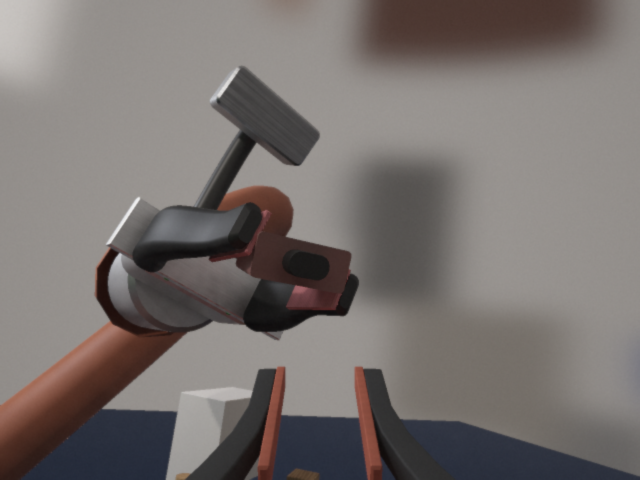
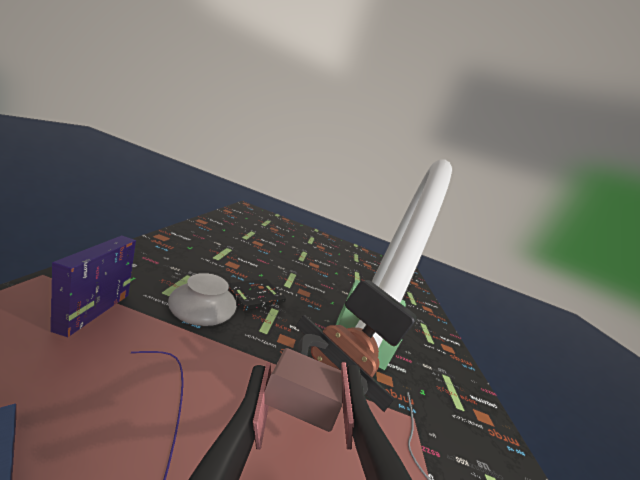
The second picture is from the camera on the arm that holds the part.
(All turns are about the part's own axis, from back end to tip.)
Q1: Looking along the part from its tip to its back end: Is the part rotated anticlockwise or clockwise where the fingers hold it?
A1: Anticlockwise

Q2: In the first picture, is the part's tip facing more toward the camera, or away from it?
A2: Toward

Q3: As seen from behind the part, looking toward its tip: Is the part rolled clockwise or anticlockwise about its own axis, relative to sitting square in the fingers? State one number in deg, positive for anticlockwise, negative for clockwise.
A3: -20

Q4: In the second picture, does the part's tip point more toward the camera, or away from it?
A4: Away

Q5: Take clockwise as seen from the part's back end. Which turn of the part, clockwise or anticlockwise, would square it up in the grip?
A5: Anticlockwise
